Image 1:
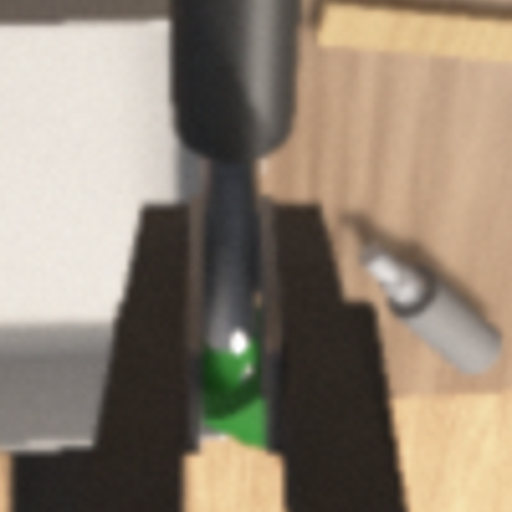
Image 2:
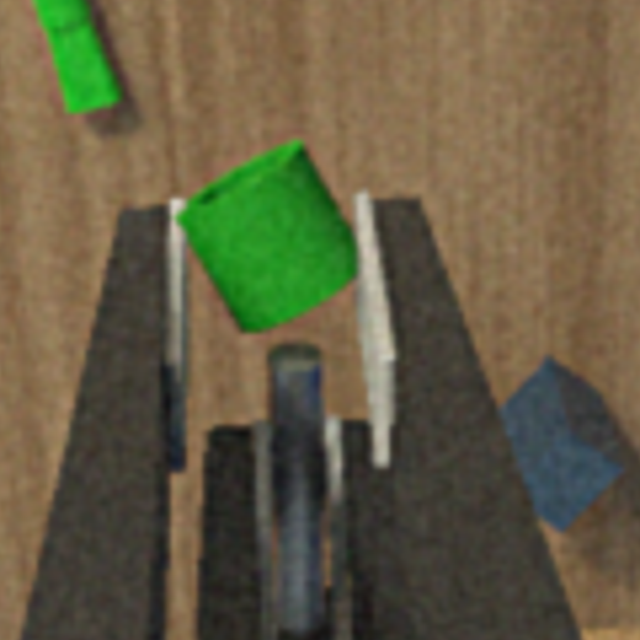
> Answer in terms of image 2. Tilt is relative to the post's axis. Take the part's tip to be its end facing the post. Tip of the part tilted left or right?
Right
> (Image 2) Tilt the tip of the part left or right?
Left
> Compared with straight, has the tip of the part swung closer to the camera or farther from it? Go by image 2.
closer
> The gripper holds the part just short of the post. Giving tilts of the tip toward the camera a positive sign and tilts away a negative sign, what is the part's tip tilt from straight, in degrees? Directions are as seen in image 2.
+16°
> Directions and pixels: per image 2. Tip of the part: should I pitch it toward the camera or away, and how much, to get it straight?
Away, 16°
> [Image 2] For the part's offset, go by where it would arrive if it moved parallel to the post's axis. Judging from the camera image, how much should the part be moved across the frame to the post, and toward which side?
1.2 mm toward the left
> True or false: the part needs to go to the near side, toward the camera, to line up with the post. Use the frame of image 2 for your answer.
True
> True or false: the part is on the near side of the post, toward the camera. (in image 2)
False
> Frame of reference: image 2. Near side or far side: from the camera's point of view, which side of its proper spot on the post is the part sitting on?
Far side
